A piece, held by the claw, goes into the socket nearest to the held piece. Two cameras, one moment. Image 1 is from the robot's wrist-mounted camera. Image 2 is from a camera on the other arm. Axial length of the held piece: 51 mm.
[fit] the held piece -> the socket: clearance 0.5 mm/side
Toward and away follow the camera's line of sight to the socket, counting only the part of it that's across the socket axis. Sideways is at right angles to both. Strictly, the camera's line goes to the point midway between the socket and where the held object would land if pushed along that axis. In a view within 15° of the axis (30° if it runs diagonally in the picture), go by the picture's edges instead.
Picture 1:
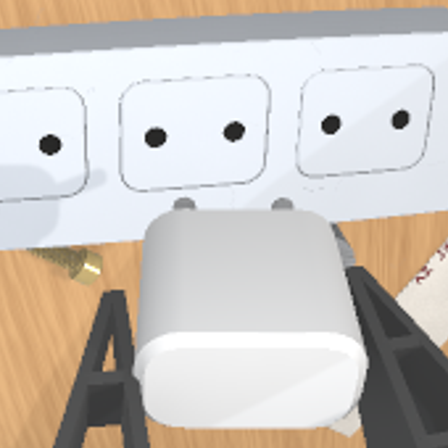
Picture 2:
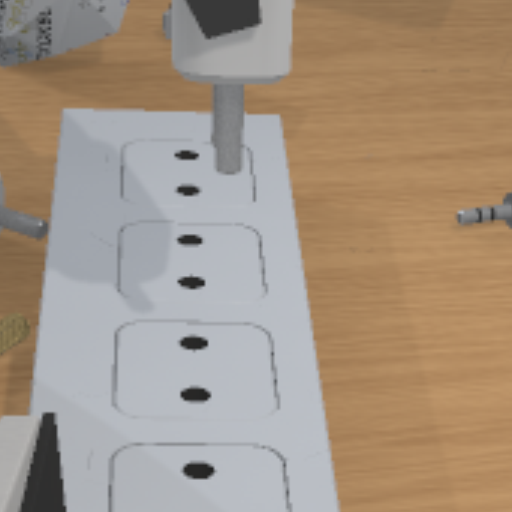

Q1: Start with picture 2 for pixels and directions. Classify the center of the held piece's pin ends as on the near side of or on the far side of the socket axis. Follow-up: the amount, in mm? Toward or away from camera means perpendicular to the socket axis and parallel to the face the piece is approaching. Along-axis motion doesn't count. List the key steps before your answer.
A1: Picture 2: leading end at (226, 159), socket at (194, 368)
Picture 1: leading end at (233, 205), socket at (195, 134)
Let g be the gap along the axis, d the offset away from picture 2's camera, and s the offset to the right in picture 2
s ≈ 4.3 mm
In picture 2 it looks 35.4 mm out along the axis: 0.87 g + 0.49 d = 35.4
In picture 1 it looks 1.0 mm across the axis (right is positive): -0.9 d + 0.43 s = 1.0
Solving: g = 40.2 mm, d = 0.9 mm
Final answer: 0.9 mm to the far side

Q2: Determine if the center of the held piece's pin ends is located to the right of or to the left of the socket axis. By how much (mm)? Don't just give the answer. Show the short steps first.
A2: Leading end at (226, 159), socket at (194, 368)
Gap along the axis ≈ 40.1 mm
Pushed straight in, it lands at (218, 366)
Its miss has a component of 23.7 px right
Scale that way ≈ 5.56 px/mm
Offset = 23.7 / 5.56 = 4.3 mm
Final answer: 4.3 mm right

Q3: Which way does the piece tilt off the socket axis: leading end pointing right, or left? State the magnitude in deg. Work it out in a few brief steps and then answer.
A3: Leading end at (226, 159)
10 mm back along its center line: (227, 99)
If it were straight, that would be at (228, 102)
The difference has a component of 0.3 px left
At about 6.02 px/mm, that's 0.3 / 6.02 = 0.0 mm
Its back end leans asin(0.0 / 10) = 0° that way
Final answer: 0 deg

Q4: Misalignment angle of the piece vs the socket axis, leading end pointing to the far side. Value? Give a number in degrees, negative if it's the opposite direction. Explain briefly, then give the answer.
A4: If it were straight, the piece would be seen about 67° from end-on
It's seen about 77° from end-on
Its back end leans 77 - 67 = 10° to the far side, so its leading end points to the near side
Final answer: -10
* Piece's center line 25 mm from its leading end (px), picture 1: (241, 282)
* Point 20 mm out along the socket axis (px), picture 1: (213, 175)
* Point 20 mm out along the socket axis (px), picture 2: (197, 268)
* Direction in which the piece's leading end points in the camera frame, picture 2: [-0.05, 0.92, 0.38]
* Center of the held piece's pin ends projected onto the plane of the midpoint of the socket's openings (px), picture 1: (192, 118)
